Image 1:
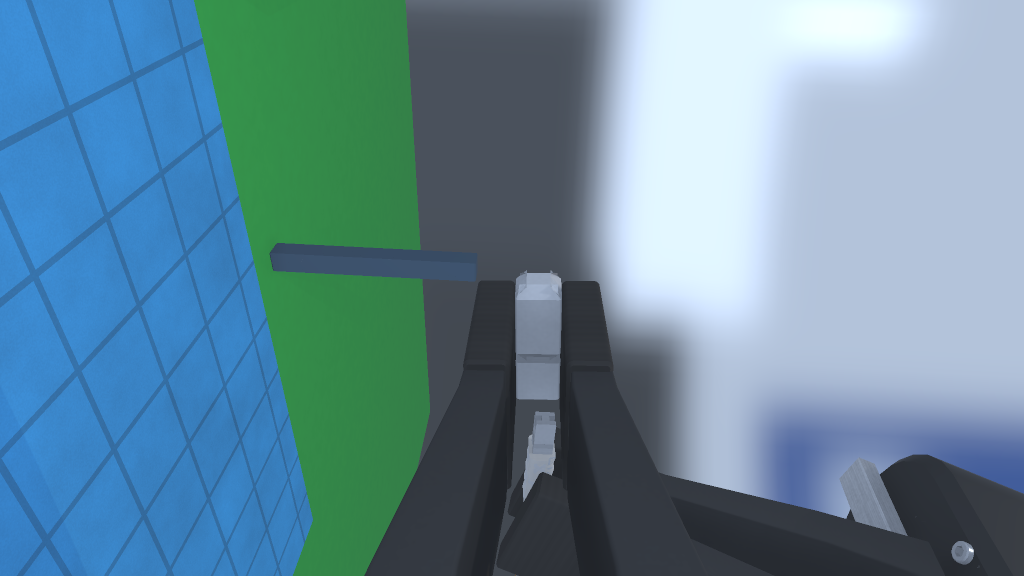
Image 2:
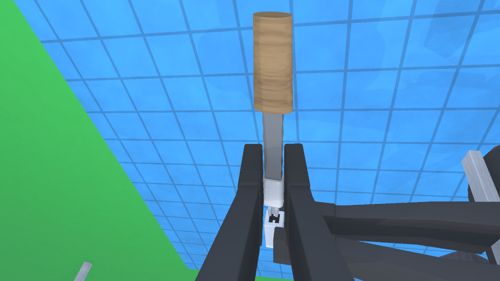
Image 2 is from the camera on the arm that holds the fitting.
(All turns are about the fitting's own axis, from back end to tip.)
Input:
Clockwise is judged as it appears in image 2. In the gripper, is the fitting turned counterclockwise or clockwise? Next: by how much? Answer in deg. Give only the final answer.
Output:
Clockwise, 10.8°

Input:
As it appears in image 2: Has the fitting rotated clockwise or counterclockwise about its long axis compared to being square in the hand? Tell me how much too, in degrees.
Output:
Clockwise, 10.8°

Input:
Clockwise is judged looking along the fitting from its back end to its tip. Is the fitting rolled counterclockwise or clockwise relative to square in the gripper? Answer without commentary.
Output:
Clockwise
